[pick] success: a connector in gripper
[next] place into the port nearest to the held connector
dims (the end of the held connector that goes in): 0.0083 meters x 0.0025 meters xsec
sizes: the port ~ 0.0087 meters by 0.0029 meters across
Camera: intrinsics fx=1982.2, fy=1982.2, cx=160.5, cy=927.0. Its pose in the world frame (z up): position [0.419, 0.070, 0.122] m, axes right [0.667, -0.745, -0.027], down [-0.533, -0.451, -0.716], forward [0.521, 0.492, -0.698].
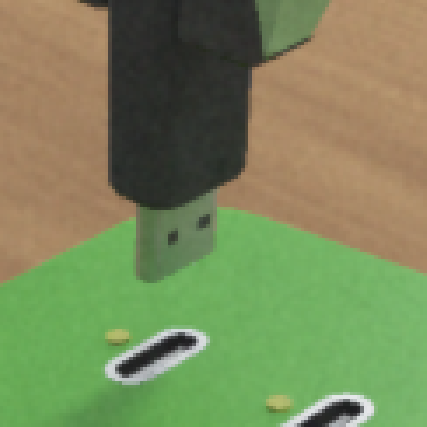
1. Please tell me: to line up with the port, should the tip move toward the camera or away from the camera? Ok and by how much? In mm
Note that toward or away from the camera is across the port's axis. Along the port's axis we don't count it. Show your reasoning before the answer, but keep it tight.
Tip at (175, 263), port at (157, 355)
Gap along the axis ≈ 6.8 mm
Pushed straight in, it lands at (177, 342)
Its miss has a component of 12.5 px away from the camera
Scale that way ≈ 6.0 px/mm
Offset = 12.5 / 6.0 = 2.1 mm
Final answer: Toward, 2.1 mm
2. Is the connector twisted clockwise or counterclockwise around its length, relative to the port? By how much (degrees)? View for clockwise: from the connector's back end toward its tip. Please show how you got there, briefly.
Across its tip, its midline runs from (163, 258) to (187, 269)
Matched to the port, that would run from (163, 258) to (187, 269)
So it's rolled about 0°
Final answer: 0°
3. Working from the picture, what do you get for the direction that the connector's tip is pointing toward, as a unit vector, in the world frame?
[0.00, 0.06, -1.00]
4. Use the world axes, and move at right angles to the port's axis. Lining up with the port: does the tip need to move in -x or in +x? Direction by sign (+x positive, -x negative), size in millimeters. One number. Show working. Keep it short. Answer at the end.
Move right ≈ -1.7 mm, along [0.68, -0.74, 0.00]
Move away from the camera ≈ -2.1 mm, along [0.74, 0.68, 0.00]
x: -1.7 × 0.68 + -2.1 × 0.74 = -2.7 mm
Final answer: -2.7
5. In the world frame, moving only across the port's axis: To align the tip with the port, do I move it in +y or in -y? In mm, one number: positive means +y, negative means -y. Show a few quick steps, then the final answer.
Move right ≈ -1.7 mm, along [0.68, -0.74, 0.00]
Move away from the camera ≈ -2.1 mm, along [0.74, 0.68, 0.00]
y: -1.7 × -0.74 + -2.1 × 0.68 = -0.2 mm
Final answer: -0.2
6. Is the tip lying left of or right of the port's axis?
Right
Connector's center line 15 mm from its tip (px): (181, 74)
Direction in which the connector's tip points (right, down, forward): [-0.02, 0.69, 0.73]
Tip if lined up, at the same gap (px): (154, 276)
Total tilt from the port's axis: 4°
